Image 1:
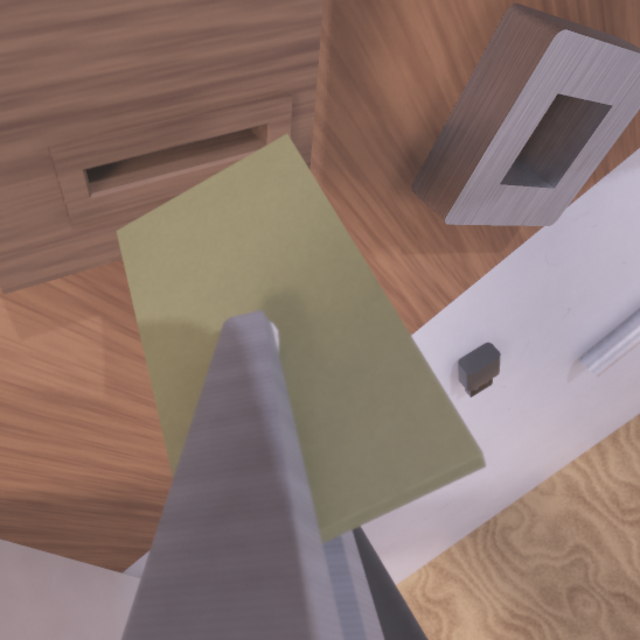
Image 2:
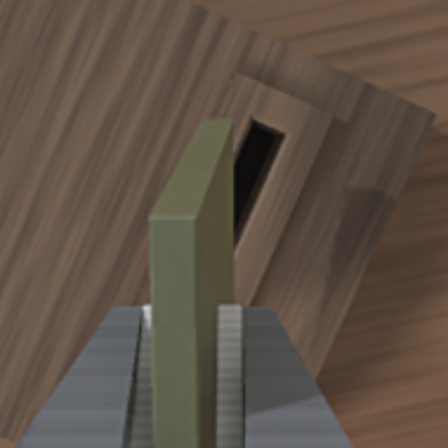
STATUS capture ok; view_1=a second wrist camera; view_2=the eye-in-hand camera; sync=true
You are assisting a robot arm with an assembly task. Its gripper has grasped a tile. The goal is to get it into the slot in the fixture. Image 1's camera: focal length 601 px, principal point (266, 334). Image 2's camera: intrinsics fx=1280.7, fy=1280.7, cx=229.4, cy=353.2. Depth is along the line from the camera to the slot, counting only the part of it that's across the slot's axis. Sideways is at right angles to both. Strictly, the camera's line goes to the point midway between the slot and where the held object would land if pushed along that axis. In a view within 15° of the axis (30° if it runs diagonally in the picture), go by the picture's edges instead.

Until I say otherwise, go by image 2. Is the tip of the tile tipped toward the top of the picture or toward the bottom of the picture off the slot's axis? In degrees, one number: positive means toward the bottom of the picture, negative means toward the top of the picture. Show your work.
Tip at (219, 249)
50 mm back along its center line: (181, 395)
If it were straight, that would be at (227, 304)
The difference has a component of 92.0 px toward the bottom of the picture
At about 13.32 px/mm, that's 92.0 / 13.32 = 6.9 mm
Its back end leans asin(6.9 / 50) = 8° that way, so its tip points toward the top of the picture
=> -8
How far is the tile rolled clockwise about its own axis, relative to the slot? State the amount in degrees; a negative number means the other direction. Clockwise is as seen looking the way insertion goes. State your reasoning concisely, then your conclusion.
Across its tip, its midline runs from (204, 248) to (234, 249)
Matched to the slot, that would run from (205, 243) to (232, 254)
So it's rolled about 24° anticlockwise
=> -24
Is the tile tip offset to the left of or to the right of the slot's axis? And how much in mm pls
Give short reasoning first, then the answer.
Tip at (219, 249), slot at (219, 243)
Gap along the axis ≈ 9.0 mm
Pushed straight in, it lands at (218, 242)
Its miss has a component of 0.6 px to the left
Scale that way ≈ 8.41 px/mm
Offset = 0.6 / 8.41 = 0.1 mm
=> left, 0.1 mm
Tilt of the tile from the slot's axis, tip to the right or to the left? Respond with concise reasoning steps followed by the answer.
Tip at (219, 249)
50 mm back along its center line: (181, 395)
If it were straight, that would be at (227, 304)
The difference has a component of 46.6 px to the left
At about 13.5 px/mm, that's 46.6 / 13.5 = 3.5 mm
Its back end leans asin(3.5 / 50) = 4° that way, so its tip points to the right
=> right
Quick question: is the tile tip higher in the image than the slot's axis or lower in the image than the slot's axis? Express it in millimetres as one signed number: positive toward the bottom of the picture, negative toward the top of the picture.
0.0
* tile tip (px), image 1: (204, 190)
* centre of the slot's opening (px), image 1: (183, 159)
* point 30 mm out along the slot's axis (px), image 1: (267, 280)
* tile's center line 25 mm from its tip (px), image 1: (252, 307)
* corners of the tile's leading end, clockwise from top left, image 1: (116, 230), (286, 132), (294, 150), (128, 243)
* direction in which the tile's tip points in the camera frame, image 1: [-0.30, -0.73, 0.62]
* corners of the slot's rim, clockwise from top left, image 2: (253, 119), (287, 134), (185, 363), (152, 349)
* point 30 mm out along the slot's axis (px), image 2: (222, 267)
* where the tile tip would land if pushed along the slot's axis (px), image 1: (183, 158)
